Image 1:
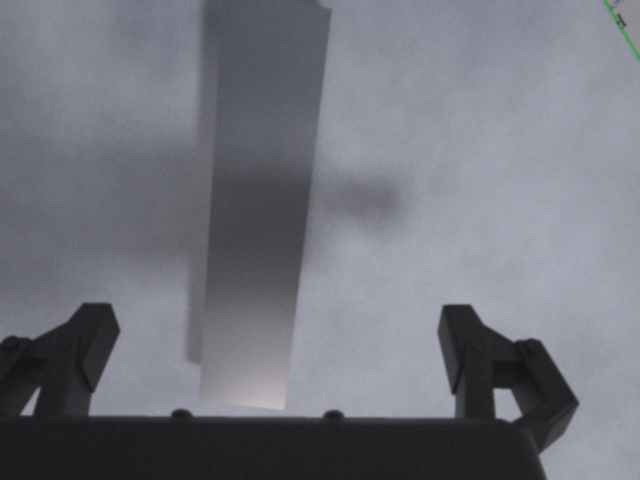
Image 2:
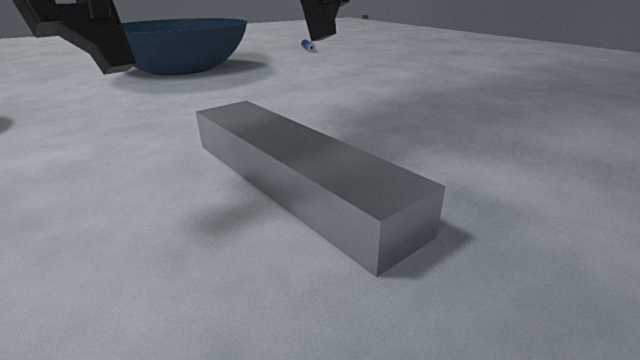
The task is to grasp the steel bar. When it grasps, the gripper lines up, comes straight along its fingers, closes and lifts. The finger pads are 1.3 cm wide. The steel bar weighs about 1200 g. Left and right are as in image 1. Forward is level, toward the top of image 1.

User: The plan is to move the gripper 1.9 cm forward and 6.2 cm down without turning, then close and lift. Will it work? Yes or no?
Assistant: Yes

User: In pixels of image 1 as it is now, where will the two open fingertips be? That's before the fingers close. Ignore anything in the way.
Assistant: [168, 212] and [411, 213]
